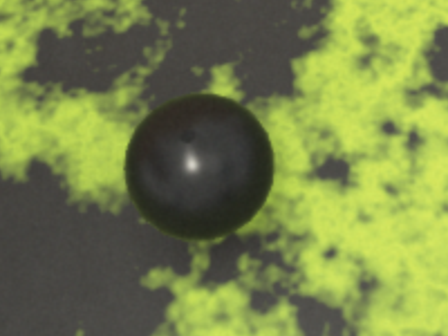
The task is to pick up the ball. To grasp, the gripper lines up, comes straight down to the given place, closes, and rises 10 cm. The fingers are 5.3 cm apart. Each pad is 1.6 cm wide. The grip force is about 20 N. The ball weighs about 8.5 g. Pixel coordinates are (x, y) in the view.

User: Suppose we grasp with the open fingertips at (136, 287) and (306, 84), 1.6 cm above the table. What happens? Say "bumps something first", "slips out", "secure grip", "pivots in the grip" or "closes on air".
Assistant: secure grip
